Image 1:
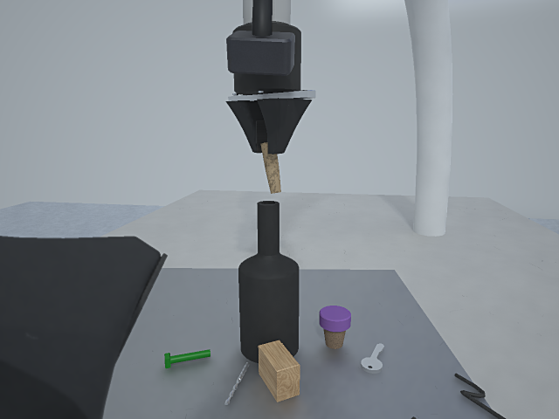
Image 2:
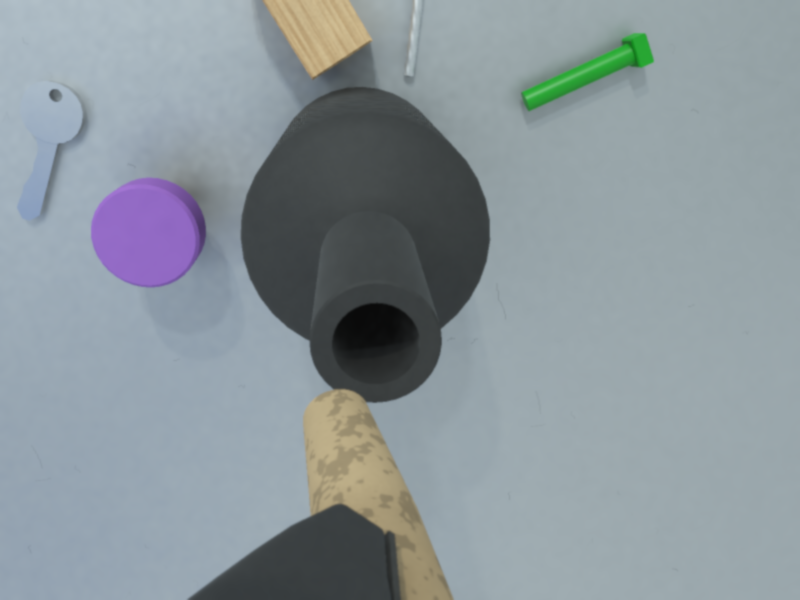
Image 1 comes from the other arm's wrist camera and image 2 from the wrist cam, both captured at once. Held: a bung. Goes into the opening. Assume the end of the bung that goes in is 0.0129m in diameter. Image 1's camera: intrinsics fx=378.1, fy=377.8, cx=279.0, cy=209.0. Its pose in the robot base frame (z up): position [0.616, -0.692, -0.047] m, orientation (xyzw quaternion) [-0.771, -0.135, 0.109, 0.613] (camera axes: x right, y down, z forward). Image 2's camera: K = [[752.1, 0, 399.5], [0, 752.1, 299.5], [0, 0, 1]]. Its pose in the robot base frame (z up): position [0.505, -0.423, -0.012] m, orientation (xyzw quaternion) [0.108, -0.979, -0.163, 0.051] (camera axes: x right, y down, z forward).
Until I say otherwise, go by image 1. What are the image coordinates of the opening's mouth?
[268, 202]

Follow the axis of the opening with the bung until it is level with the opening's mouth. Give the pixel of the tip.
[276, 201]

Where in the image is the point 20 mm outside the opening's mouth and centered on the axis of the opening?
[267, 180]

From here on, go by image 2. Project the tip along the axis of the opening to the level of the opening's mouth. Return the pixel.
[337, 393]

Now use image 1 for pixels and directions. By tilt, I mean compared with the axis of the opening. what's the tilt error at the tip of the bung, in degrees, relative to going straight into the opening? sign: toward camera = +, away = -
+7.9°

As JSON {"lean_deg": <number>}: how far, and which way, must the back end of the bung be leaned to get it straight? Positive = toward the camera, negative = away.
{"lean_deg": 7.9}

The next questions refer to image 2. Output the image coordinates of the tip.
[336, 417]

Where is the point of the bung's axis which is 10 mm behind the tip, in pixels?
[347, 460]

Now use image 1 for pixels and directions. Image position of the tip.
[275, 192]

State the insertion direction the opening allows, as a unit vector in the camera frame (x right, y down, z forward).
[0.00, 0.97, 0.22]

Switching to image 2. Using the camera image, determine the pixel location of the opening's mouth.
[376, 344]

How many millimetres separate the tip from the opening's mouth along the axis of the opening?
7.8 mm

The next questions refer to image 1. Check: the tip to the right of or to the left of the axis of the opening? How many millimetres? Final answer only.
7.2 mm right

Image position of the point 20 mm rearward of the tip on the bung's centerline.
[272, 171]

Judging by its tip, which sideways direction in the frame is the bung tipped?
Right

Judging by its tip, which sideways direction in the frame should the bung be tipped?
Left

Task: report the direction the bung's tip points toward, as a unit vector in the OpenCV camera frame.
[0.16, 0.98, 0.09]

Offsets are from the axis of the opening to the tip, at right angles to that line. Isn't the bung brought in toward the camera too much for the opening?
No

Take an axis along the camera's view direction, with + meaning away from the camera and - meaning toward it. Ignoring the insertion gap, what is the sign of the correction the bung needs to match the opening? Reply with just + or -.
-

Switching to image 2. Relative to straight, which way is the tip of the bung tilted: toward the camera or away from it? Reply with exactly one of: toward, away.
toward
